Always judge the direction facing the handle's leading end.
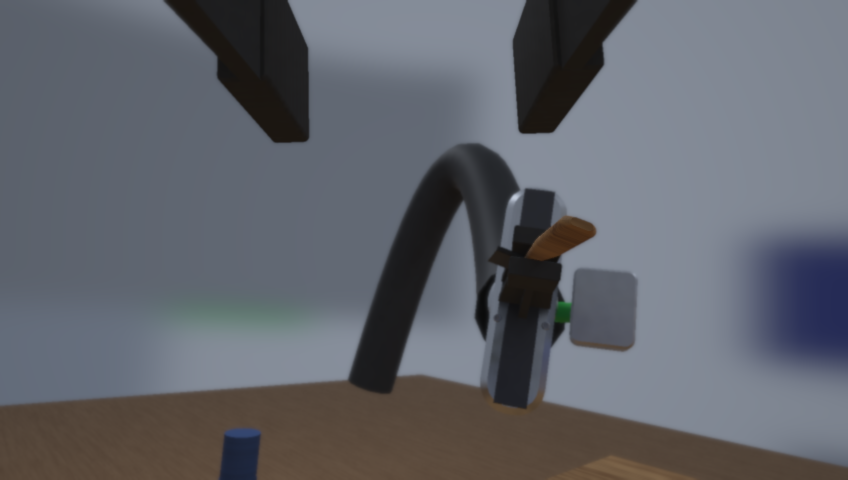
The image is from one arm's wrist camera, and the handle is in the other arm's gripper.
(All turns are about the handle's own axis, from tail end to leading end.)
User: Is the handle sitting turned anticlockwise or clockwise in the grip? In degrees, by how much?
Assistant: 11° clockwise
